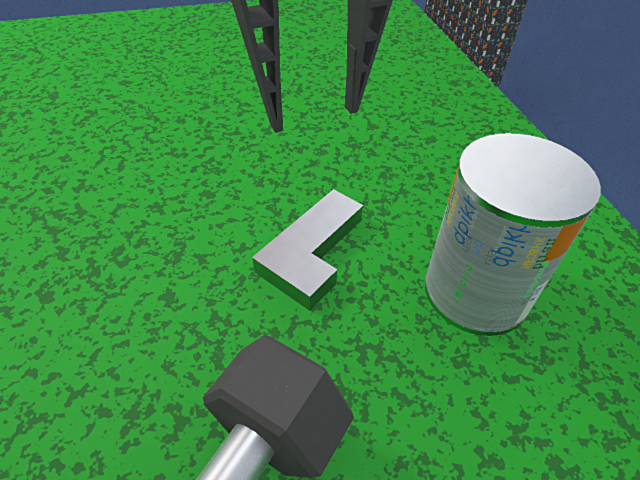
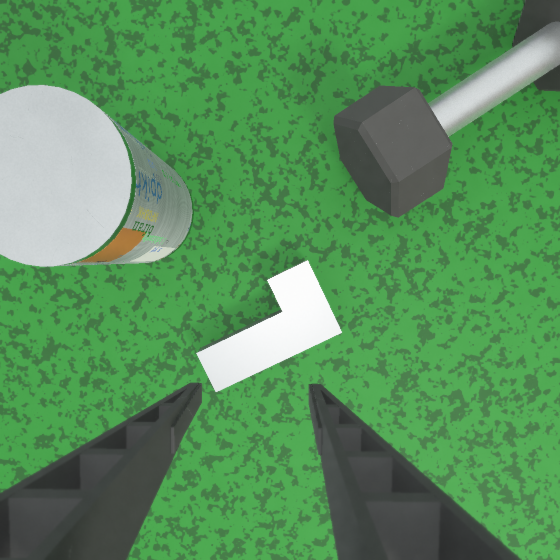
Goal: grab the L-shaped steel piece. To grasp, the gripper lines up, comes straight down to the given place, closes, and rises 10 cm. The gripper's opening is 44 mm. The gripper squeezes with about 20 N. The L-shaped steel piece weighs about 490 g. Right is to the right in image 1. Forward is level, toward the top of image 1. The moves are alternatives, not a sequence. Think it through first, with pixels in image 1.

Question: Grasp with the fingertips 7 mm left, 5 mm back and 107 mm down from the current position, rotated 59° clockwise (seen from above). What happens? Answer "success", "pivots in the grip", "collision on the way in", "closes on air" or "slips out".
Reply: Open fingertips: (282, 231) and (328, 256)
Their height above the table: 8 mm
Way in: clear.
The fingers overlap it by 10 mm from their tips.
Width at the pads: 30 mm
Once gripped, the pads press on it about 5° from head-on.
Weight: about 490 g
Center of mass: (310, 246), 4 mm horizontally from the middle of where it's gripped
The pads can hold that.
Answer: success

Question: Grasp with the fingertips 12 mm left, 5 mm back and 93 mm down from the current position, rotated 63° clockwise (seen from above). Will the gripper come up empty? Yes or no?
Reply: Open fingertips: (276, 217) and (321, 244)
Their height above the table: 22 mm
Way in: clear.
Between the pads: nothing. They close 5 mm short of it.
Answer: Yes
